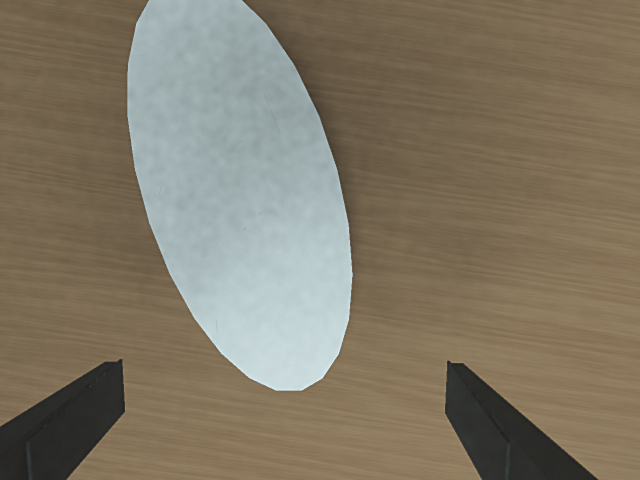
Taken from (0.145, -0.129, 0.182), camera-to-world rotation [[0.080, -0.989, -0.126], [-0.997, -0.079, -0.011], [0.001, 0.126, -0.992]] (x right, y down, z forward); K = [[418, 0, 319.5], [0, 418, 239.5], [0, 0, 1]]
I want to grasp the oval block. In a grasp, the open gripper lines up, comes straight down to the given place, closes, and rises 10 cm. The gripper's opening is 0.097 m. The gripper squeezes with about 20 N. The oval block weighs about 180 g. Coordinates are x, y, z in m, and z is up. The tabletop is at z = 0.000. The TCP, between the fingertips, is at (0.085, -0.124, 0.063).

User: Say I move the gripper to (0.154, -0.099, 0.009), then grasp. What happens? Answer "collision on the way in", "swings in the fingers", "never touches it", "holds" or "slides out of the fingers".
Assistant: holds
